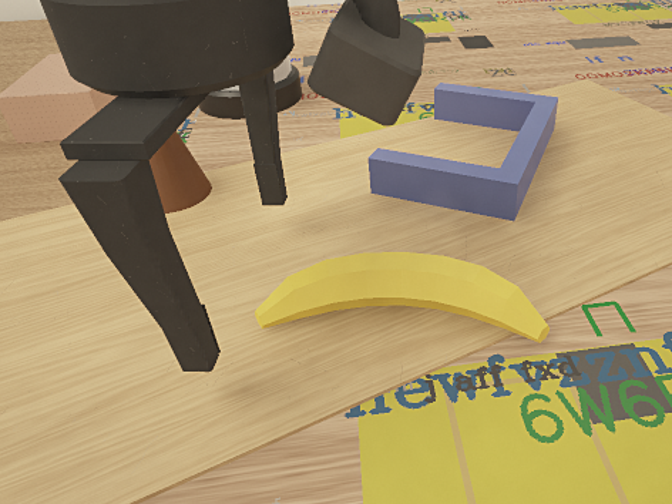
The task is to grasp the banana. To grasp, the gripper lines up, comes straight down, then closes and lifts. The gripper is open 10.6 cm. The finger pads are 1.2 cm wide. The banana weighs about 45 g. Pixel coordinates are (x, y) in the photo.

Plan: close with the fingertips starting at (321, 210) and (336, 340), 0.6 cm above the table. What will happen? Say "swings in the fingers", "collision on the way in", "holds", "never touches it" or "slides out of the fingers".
holds
